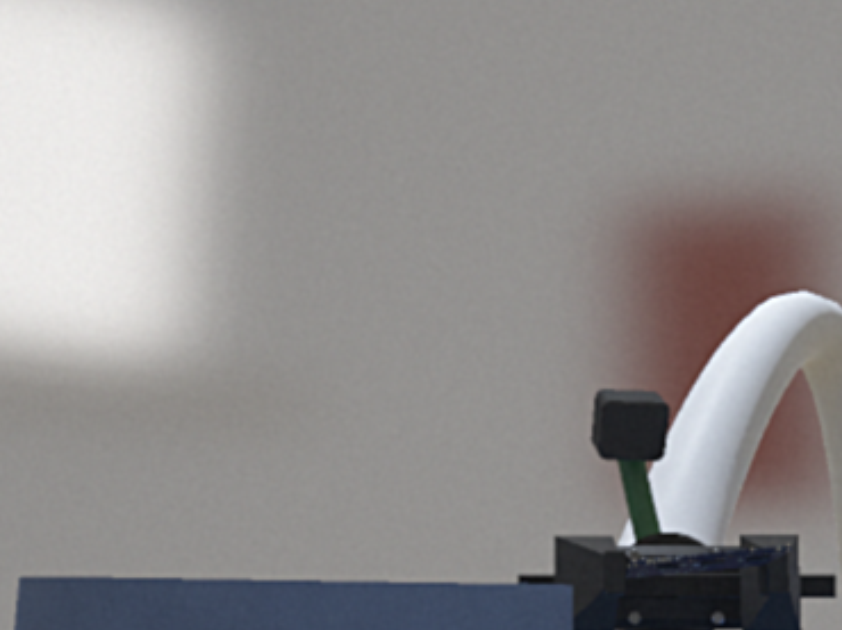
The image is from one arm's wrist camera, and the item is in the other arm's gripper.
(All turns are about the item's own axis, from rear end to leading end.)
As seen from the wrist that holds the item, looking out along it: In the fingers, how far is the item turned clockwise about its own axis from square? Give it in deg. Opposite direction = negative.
5
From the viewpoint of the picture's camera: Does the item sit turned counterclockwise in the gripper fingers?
Yes
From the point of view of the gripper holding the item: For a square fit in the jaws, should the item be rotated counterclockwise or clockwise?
Counterclockwise
